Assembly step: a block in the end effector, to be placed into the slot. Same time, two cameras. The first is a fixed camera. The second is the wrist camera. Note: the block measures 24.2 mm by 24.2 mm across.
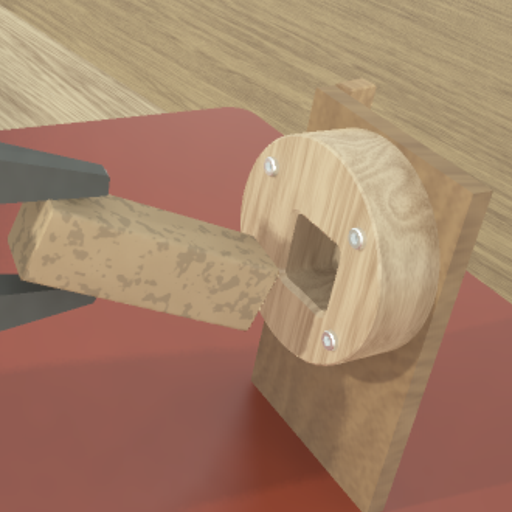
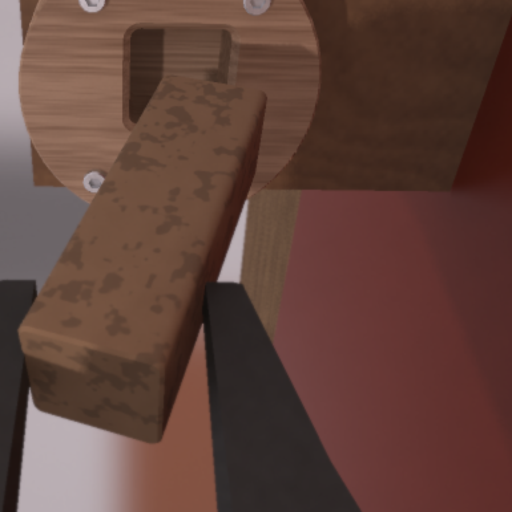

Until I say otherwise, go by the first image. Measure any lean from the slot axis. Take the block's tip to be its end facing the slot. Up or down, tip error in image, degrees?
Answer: Down 21°
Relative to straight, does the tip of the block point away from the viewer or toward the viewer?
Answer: away
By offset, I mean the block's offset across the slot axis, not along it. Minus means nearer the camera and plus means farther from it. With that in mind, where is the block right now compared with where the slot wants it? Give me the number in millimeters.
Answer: +6.7 mm
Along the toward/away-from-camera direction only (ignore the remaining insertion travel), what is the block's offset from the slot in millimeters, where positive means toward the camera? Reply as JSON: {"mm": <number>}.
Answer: {"mm": -6.7}
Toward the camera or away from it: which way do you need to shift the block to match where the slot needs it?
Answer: Toward
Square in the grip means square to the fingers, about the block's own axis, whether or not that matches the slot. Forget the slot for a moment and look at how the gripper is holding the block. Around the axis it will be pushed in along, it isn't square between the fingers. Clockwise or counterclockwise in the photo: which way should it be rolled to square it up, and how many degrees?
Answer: clockwise, 2 degrees
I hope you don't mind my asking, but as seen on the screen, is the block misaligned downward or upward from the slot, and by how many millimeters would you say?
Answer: Downward, 2.9 mm
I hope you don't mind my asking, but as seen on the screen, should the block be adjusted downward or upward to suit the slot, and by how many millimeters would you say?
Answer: Upward, 2.9 mm
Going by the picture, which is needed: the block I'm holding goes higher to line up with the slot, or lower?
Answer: higher
